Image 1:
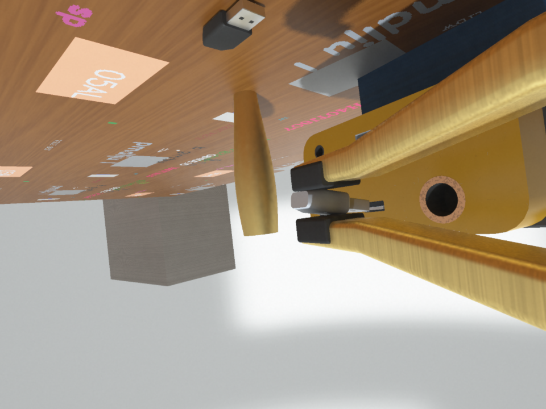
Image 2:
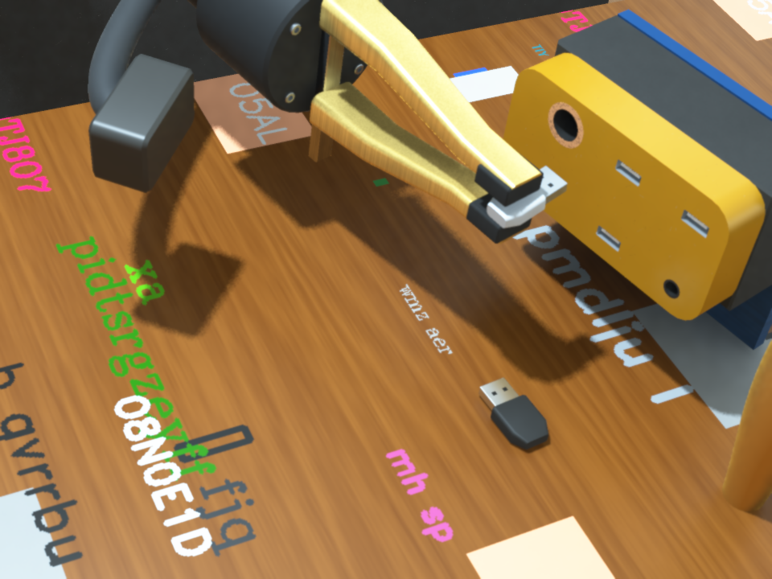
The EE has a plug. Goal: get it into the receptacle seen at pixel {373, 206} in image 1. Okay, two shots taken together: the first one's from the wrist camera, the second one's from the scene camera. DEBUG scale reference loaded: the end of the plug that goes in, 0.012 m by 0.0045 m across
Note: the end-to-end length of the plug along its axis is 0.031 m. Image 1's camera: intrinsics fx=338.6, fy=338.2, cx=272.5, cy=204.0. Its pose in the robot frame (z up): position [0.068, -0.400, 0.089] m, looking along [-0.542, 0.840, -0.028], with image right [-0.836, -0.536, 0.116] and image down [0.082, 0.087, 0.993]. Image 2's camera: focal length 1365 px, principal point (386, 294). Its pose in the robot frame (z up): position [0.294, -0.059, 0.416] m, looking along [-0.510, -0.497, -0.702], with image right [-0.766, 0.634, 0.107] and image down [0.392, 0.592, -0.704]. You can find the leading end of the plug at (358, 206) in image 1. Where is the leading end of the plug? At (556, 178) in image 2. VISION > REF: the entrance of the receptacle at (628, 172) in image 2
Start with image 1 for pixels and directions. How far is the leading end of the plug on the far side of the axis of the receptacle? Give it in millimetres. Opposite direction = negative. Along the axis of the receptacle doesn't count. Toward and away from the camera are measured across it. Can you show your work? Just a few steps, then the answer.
Image 1: tip at (358, 206), receptacle at (373, 206)
Image 2: tip at (556, 178), receptacle at (628, 172)
Let g be the gap along the axis, d the offset away from image 1's camera, and s the offset downward in image 1
s ≈ -0.9 mm
In image 1 it looks 6.0 mm out along the axis: 0.65 g + 0.76 d = 6.0
In image 2 it looks 24.7 mm out along the axis: 0.74 g - 0.39 d - 0.54 s = 24.7
Solving: g = 25.4 mm, d = -13.8 mm
So: -13.8
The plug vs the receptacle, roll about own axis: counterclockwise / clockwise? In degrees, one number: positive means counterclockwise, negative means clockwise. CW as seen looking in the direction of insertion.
-1
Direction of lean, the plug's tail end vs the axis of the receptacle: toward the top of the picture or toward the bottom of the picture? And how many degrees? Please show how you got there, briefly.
Tip at (358, 206)
30 mm back along its center line: (300, 199)
If it were straight, that would be at (300, 213)
The difference has a component of 13.6 px toward the top of the picture
At about 2.75 px/mm, that's 13.6 / 2.75 = 4.9 mm
Its tail end leans asin(4.9 / 30) = 9° that way, so its tip points toward the bottom of the picture
So: Up, 9°
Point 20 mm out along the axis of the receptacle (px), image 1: (344, 210)
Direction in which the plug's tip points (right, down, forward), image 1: [0.84, 0.08, 0.54]
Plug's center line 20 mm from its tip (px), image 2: (517, 203)
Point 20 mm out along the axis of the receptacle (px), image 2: (592, 191)
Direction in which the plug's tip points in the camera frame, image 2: [0.78, -0.50, 0.38]
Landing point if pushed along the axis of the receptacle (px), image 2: (601, 155)
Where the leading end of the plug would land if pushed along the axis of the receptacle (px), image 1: (397, 201)
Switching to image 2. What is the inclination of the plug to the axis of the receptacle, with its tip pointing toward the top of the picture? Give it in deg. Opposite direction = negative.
5
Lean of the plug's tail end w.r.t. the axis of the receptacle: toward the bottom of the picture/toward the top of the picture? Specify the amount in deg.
Down, 5°
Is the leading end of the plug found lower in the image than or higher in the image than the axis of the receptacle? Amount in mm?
Higher, 10.6 mm
